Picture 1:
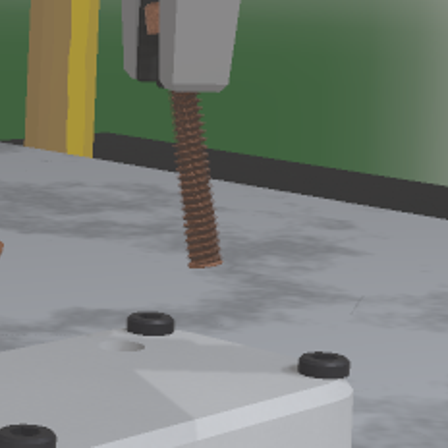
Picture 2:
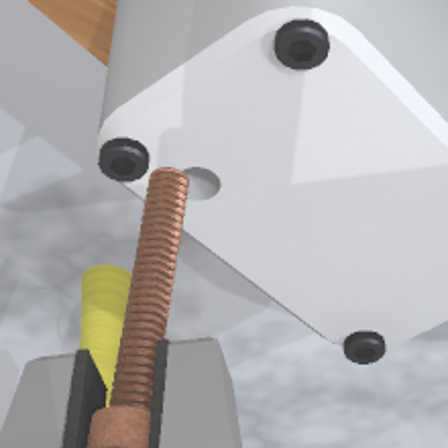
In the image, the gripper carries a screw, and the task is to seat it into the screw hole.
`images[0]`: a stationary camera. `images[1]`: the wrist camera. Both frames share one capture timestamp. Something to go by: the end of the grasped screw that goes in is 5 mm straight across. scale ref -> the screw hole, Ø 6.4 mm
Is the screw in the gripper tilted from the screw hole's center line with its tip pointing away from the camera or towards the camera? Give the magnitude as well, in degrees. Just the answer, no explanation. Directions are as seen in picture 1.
4° towards
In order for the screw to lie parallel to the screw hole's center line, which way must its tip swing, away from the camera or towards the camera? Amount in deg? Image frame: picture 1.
4° away
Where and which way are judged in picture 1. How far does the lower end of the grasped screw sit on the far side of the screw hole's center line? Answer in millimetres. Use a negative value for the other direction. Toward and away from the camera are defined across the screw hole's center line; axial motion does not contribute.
4.2
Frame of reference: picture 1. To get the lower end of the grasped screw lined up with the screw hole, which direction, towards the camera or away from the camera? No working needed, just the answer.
Towards
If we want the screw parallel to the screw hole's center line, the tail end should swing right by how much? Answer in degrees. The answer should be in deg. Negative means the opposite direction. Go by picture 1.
10
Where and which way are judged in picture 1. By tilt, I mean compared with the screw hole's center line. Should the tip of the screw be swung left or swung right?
It should be swung left.
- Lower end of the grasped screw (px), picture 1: (205, 265)
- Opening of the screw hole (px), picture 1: (120, 346)
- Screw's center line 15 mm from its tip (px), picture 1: (191, 155)
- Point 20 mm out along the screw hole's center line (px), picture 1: (127, 195)
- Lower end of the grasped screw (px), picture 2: (169, 178)
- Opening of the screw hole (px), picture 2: (196, 184)
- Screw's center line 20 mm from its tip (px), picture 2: (145, 322)
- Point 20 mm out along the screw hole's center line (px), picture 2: (190, 299)
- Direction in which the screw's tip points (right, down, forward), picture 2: [0.06, -0.81, 0.58]
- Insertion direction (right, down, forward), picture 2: [-0.03, -0.71, 0.70]
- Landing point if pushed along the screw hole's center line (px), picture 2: (174, 121)
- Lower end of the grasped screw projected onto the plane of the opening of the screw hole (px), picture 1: (202, 342)
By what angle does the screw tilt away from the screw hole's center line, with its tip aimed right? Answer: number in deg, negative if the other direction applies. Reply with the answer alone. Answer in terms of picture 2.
4
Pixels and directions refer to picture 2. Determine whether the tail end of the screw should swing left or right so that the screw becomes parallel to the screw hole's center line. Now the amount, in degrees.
4° right
